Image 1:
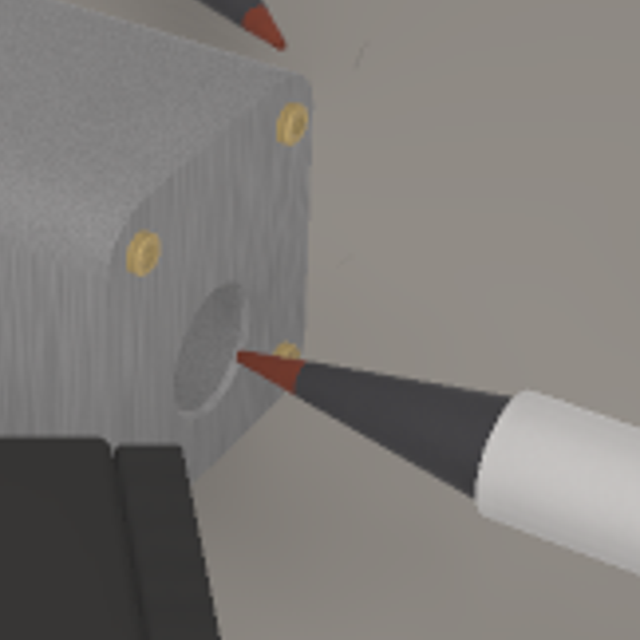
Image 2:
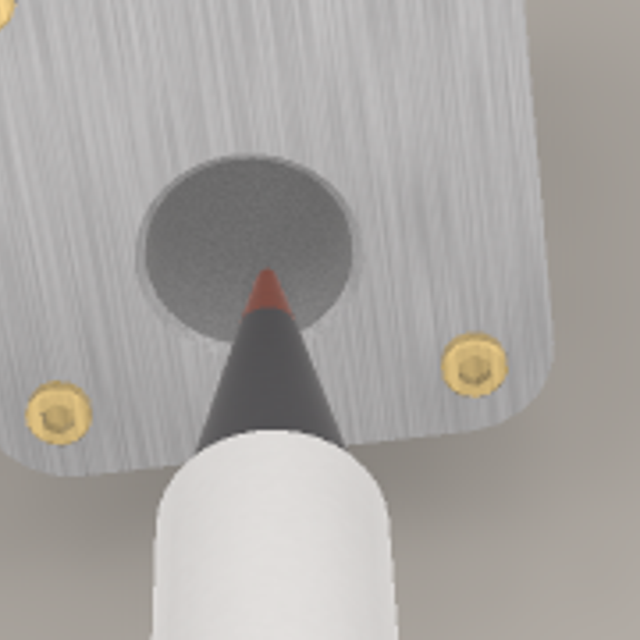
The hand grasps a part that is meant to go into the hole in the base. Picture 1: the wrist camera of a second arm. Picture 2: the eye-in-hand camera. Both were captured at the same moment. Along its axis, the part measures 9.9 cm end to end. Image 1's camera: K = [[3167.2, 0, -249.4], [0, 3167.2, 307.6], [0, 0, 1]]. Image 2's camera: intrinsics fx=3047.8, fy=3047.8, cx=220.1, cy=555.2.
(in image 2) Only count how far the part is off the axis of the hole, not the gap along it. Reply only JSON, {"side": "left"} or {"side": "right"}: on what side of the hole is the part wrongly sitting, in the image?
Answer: {"side": "right"}
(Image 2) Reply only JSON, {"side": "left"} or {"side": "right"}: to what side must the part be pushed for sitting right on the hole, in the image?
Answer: {"side": "left"}
